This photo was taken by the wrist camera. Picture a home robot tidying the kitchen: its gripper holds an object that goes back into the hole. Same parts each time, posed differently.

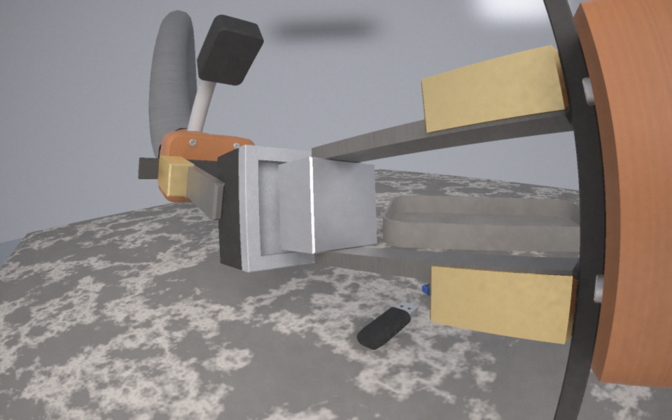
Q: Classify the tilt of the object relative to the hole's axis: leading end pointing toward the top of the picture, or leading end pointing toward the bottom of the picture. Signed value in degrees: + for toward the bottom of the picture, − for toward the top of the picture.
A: 0
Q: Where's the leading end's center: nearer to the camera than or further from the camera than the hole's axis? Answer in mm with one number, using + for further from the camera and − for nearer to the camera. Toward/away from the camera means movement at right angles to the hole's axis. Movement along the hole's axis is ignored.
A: 0
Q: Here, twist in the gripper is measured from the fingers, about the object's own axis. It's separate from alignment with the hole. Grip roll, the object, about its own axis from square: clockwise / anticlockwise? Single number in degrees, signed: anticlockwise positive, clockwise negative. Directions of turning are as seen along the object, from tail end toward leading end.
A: 0
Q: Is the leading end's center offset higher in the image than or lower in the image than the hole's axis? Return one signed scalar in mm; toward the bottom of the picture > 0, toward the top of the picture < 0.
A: 0
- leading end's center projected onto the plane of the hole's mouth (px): (298, 207)
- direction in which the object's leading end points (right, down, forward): [-0.67, 0.02, 0.74]

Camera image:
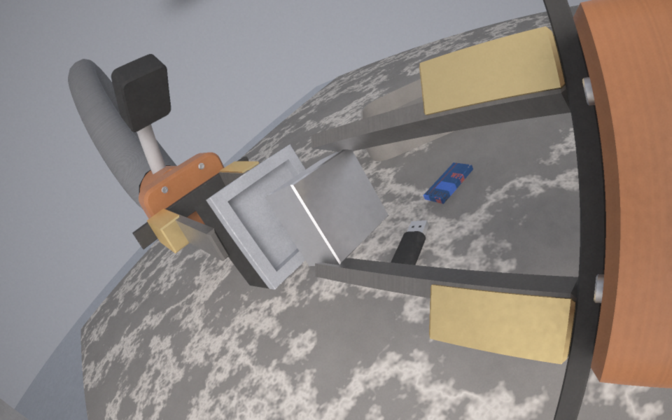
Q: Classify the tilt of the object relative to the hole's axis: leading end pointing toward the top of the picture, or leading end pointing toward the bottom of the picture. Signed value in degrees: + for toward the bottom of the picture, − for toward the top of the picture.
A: 1
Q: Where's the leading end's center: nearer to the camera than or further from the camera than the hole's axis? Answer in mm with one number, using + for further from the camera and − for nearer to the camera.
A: 1
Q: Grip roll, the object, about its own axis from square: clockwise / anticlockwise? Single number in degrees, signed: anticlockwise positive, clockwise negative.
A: 30
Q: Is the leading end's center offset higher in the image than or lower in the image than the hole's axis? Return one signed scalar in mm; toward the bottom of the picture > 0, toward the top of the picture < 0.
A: 3
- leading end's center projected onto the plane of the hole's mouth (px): (285, 218)
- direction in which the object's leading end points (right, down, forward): [-0.60, 0.16, 0.78]

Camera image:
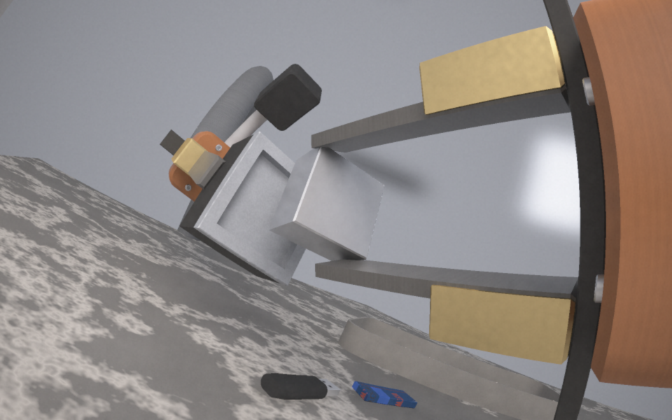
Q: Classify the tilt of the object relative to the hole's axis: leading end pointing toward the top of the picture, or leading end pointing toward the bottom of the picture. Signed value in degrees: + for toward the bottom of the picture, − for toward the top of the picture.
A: 10
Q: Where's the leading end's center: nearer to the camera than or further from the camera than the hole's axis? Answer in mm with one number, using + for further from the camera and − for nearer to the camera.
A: 8
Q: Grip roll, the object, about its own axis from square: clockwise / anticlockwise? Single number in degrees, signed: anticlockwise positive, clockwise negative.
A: -29
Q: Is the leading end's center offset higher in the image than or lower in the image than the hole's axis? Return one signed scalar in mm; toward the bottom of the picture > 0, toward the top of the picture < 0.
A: 1
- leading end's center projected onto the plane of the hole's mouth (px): (288, 212)
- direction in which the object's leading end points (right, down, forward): [-0.57, 0.19, 0.80]

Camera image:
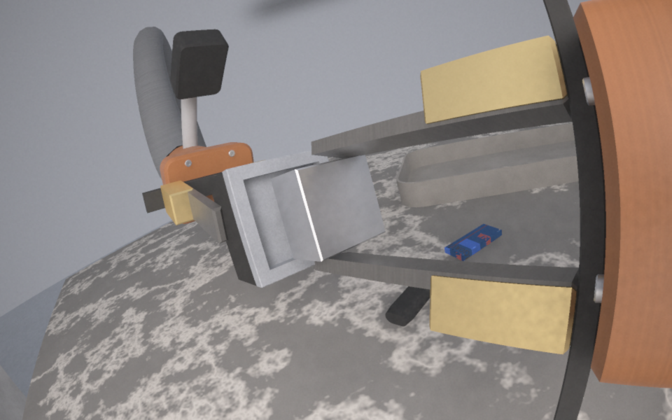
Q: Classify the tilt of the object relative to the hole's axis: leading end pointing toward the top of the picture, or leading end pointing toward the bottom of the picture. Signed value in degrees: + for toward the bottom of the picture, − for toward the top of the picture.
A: 0
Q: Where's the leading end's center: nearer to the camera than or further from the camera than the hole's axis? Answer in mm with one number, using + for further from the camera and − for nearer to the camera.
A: 3
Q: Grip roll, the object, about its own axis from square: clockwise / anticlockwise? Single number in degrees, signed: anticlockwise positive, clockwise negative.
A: 15
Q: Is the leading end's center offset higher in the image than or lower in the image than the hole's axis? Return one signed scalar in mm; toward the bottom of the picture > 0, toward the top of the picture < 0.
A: -1
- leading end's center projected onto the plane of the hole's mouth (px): (300, 210)
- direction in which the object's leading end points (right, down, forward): [-0.58, 0.08, 0.81]

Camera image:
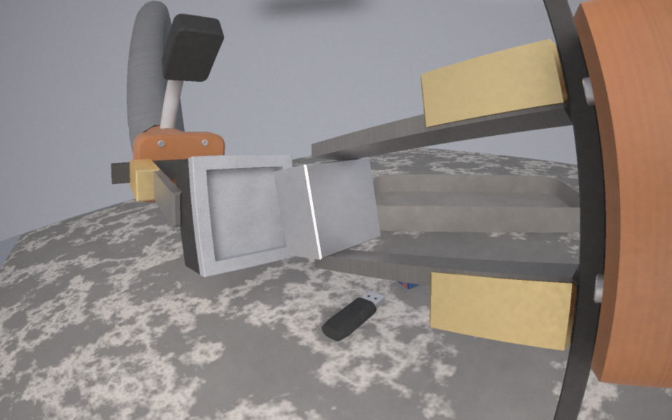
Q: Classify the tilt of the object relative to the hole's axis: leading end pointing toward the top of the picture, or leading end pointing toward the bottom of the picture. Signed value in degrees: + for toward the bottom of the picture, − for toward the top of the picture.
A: 2
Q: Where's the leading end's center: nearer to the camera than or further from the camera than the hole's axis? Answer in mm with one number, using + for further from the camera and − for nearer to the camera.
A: 15
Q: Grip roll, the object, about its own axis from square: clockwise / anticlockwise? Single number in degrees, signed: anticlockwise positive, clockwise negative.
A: 10
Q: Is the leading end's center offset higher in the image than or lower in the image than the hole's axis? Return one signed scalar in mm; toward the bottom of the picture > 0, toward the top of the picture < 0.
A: -2
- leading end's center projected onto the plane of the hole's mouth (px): (278, 206)
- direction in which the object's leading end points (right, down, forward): [-0.67, 0.02, 0.74]
